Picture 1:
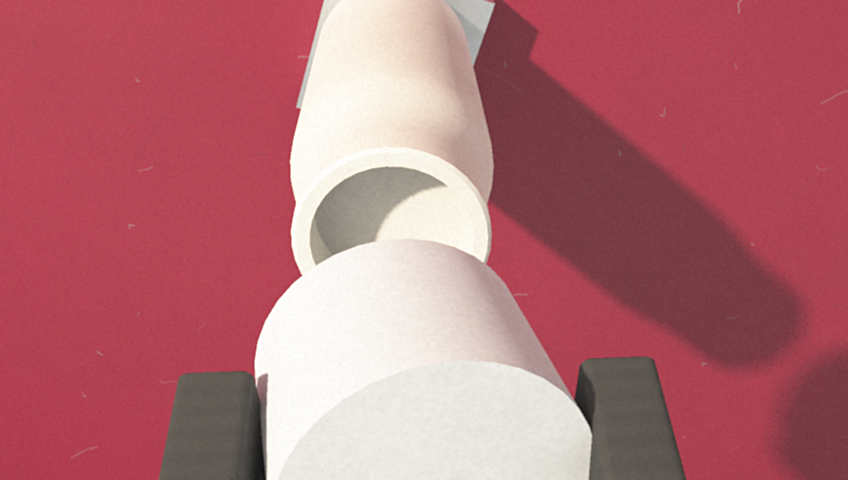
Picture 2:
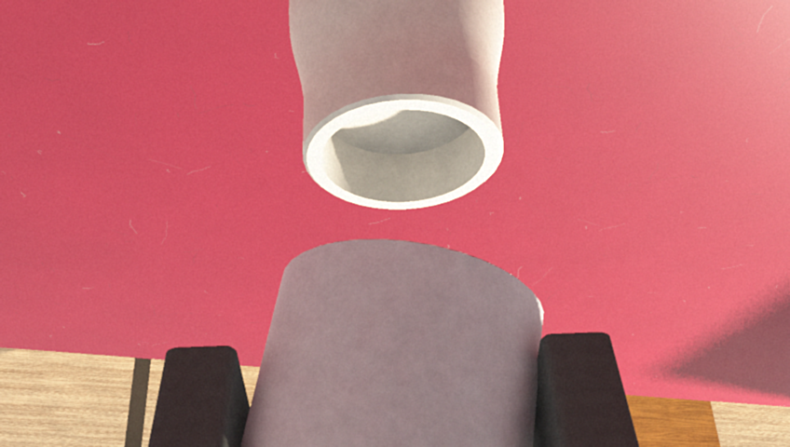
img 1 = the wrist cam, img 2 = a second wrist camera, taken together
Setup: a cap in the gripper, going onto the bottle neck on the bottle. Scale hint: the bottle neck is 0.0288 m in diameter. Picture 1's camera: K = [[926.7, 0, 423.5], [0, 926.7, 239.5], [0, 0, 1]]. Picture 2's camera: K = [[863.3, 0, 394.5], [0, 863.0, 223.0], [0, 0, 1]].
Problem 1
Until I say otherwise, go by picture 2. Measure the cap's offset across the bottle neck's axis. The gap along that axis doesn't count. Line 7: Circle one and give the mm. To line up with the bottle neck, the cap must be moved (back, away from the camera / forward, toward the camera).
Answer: Back, away from the camera, 3.2 mm
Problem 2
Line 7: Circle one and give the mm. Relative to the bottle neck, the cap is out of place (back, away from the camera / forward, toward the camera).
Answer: Forward, toward the camera, 3.2 mm
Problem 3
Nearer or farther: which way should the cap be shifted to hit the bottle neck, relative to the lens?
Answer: Farther
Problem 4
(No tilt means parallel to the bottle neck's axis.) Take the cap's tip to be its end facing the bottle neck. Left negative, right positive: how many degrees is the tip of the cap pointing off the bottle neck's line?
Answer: 11.0°
